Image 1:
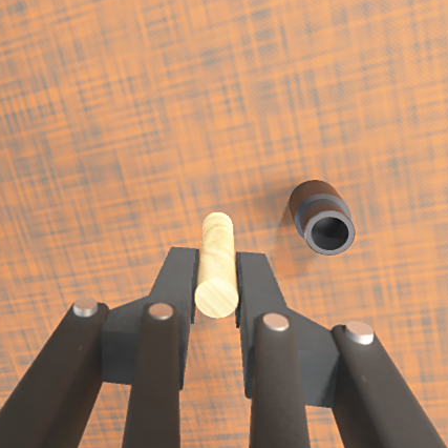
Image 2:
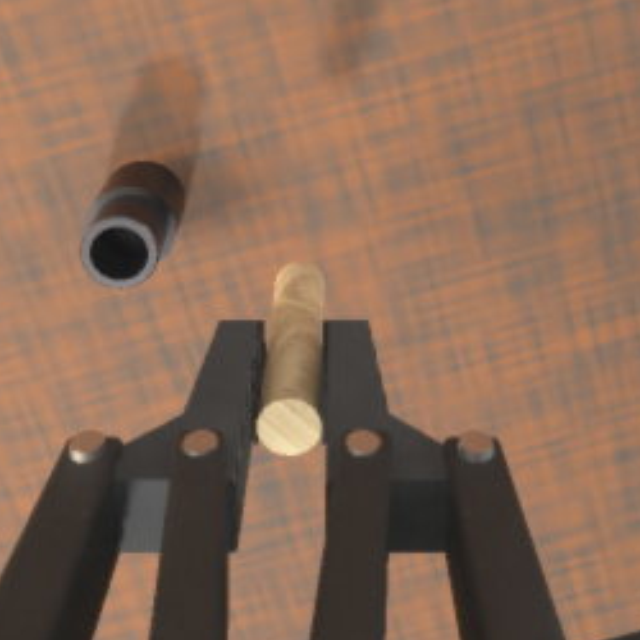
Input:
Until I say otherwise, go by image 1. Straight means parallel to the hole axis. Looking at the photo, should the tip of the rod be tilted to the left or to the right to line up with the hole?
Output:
To the right.

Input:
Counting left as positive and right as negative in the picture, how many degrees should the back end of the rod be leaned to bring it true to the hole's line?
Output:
3°

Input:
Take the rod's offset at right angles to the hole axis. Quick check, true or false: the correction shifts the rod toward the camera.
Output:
False

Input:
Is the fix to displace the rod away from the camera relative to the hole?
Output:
Yes

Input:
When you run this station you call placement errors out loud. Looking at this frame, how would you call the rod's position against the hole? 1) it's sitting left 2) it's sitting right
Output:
1

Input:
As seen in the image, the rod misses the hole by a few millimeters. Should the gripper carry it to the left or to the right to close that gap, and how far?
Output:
To the right, 37.3 mm

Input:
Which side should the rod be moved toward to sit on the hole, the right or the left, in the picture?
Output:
right
